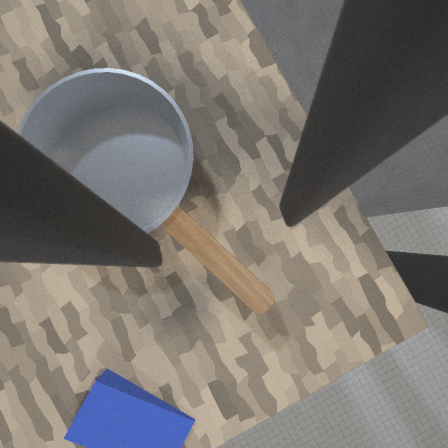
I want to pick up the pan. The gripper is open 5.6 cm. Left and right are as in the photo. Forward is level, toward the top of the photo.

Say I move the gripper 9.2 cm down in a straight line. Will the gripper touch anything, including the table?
No
